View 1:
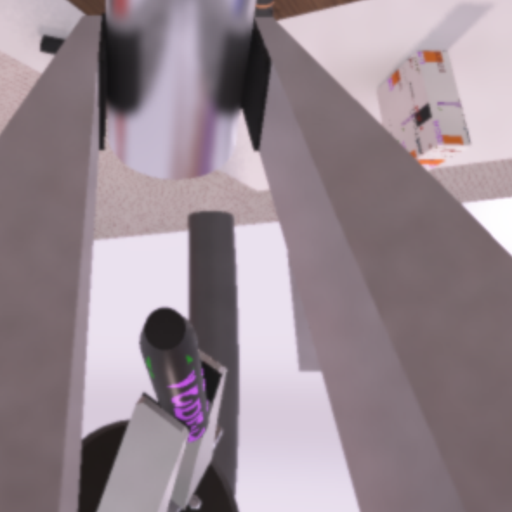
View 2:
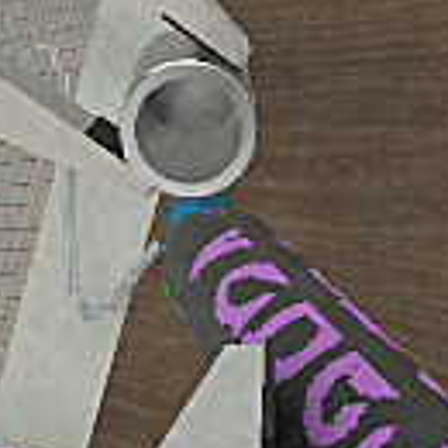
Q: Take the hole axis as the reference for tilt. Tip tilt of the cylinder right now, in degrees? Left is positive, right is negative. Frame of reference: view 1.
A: +7°
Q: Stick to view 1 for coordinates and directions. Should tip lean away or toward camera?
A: away
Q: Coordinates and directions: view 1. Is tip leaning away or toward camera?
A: toward
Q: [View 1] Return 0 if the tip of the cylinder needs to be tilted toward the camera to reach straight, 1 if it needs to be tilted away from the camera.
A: 1
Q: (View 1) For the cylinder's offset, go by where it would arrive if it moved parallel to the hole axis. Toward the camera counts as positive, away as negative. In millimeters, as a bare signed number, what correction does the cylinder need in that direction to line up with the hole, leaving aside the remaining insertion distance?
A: 2.5
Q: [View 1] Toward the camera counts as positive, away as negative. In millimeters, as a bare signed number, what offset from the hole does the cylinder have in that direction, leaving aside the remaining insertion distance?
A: -2.5
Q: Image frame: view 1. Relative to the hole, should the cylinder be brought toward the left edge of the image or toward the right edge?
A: It should be brought toward the left edge.
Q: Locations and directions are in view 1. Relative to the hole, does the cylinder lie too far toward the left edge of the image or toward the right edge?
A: It lies too far toward the right edge.
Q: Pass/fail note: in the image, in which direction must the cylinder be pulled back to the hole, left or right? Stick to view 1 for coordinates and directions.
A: Left
